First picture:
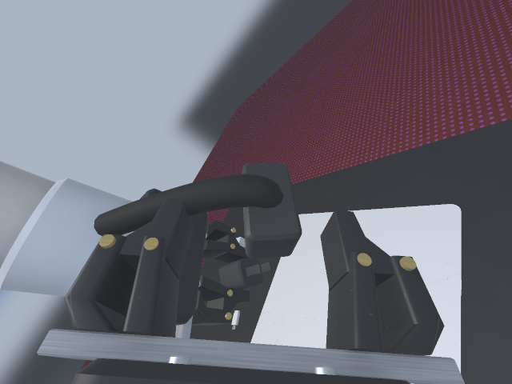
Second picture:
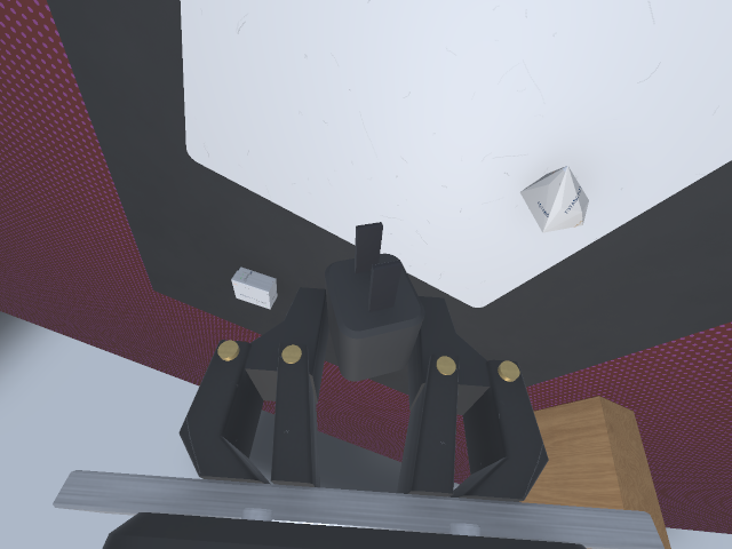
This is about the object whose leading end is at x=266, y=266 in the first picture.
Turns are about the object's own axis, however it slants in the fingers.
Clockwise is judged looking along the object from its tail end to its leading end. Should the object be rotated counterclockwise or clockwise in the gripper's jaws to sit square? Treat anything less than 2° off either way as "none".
Counterclockwise
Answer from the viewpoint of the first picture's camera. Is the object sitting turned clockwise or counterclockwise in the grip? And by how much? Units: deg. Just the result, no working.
19.5° counterclockwise
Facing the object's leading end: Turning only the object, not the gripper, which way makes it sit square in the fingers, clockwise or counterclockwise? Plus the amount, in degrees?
19.5° clockwise
